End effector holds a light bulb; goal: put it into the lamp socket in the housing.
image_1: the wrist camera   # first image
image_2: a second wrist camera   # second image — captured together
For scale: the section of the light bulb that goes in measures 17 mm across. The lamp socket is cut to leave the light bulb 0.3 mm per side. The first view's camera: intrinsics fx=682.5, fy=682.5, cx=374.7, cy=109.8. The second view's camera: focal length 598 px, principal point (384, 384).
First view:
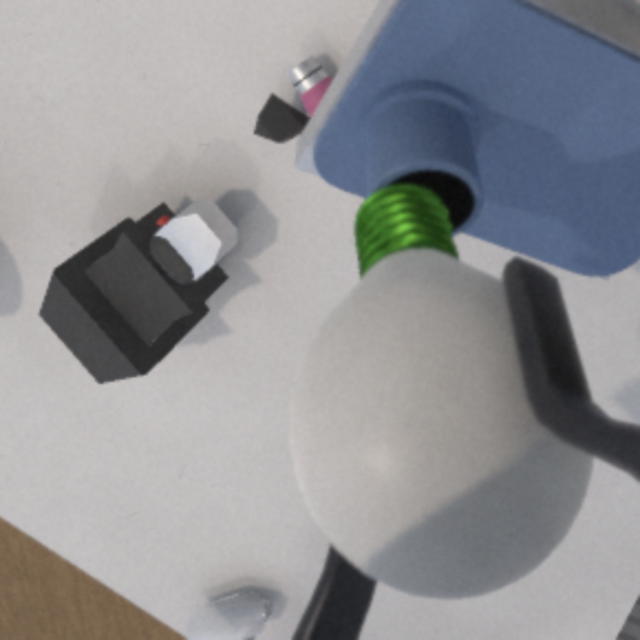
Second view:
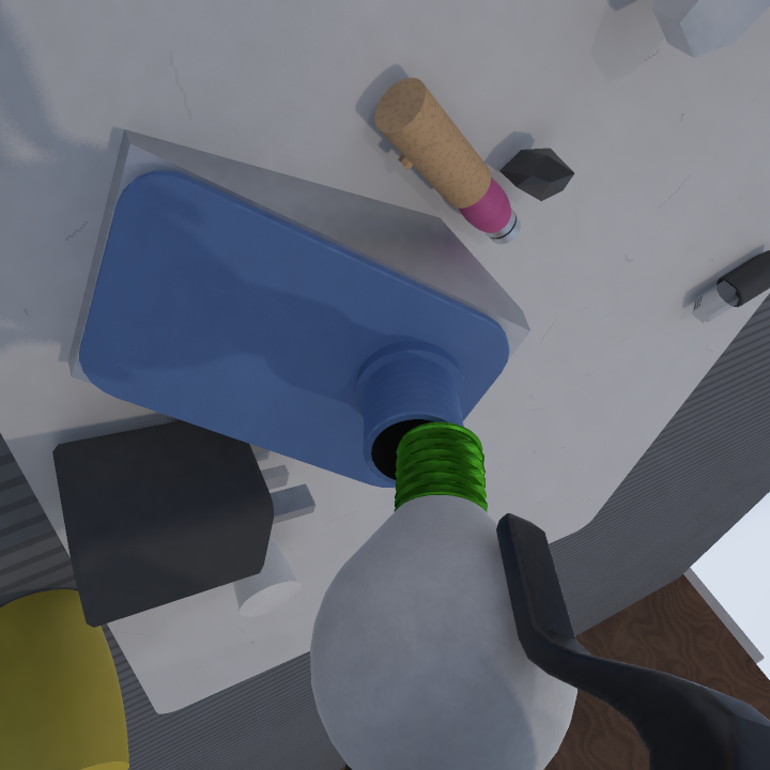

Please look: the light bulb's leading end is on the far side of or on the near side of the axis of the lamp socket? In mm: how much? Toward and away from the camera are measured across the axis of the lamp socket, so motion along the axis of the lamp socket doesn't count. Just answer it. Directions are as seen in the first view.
far side, 1.7 mm

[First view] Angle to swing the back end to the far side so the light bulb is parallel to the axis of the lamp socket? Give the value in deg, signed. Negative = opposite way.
6

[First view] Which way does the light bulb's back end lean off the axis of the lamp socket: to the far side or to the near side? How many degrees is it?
near side, 6°

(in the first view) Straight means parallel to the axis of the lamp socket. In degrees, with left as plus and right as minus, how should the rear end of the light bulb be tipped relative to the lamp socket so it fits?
+5°

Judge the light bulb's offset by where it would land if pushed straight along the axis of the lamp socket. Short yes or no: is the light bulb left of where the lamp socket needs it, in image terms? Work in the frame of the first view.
Yes

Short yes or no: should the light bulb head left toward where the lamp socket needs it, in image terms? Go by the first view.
No
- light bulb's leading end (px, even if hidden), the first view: (399, 219)
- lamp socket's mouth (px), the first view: (426, 205)
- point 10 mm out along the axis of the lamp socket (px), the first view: (430, 248)
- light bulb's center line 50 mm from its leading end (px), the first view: (455, 499)
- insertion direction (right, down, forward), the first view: [-0.02, -0.61, 0.79]
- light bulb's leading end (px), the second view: (440, 448)
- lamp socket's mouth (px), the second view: (415, 452)
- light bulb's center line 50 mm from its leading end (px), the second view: (441, 734)
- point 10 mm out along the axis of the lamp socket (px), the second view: (418, 490)
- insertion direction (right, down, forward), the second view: [-0.02, -0.61, 0.79]
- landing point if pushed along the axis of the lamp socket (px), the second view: (439, 444)
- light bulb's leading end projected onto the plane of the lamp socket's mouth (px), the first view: (399, 214)

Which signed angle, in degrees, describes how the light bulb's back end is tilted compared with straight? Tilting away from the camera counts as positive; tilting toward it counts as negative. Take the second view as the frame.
+6°

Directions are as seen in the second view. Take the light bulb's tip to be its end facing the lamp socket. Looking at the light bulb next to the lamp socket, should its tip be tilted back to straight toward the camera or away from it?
Its tip should be tilted back away from the camera.
